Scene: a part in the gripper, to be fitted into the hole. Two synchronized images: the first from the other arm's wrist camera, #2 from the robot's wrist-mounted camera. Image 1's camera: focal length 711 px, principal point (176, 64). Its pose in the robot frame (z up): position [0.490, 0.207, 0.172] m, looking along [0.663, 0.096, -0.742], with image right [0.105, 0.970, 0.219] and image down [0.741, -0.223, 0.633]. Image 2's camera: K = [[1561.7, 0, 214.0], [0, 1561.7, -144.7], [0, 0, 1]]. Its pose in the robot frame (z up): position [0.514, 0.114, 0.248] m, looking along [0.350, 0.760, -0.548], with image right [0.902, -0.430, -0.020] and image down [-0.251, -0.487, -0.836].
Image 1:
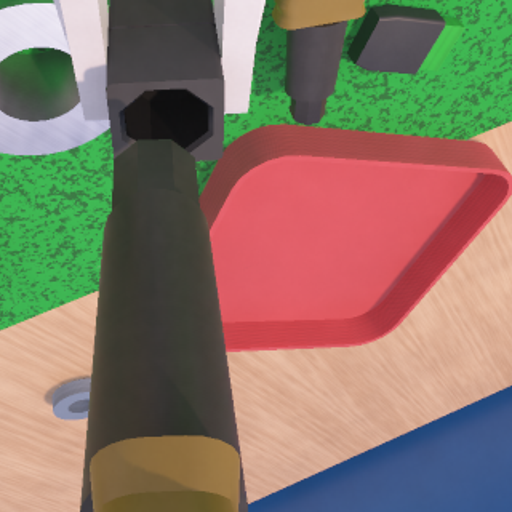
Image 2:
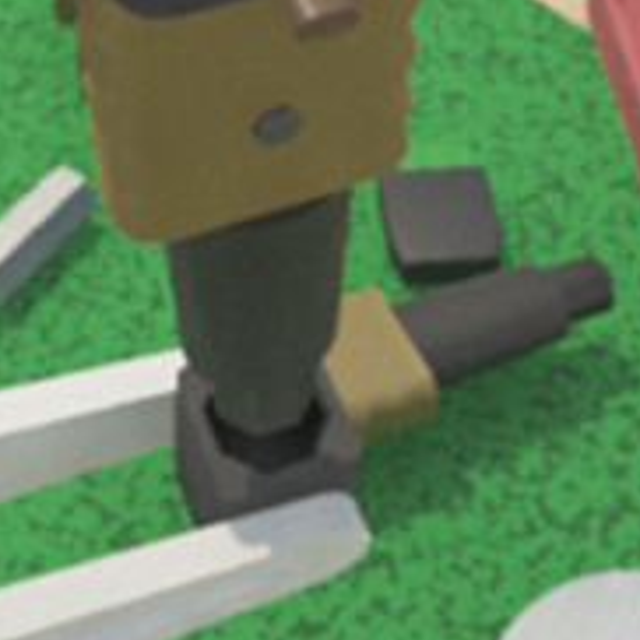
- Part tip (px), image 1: (154, 168)
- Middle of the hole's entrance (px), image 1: (167, 124)
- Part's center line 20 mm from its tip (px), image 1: (158, 296)
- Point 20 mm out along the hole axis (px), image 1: (173, 237)
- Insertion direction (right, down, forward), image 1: [-0.05, -0.64, 0.77]
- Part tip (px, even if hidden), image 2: (261, 386)
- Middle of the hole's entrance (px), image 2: (267, 410)
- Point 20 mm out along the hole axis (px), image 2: (276, 314)
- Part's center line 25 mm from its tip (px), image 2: (257, 260)
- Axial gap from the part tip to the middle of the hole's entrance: 10 mm
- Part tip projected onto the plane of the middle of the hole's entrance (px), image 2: (257, 432)
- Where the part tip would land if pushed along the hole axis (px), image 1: (152, 114)

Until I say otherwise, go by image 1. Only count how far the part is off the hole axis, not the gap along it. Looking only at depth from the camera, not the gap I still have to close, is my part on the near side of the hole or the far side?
It's on the near side.

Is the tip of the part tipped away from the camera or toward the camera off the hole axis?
Away

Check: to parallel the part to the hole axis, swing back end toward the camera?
No
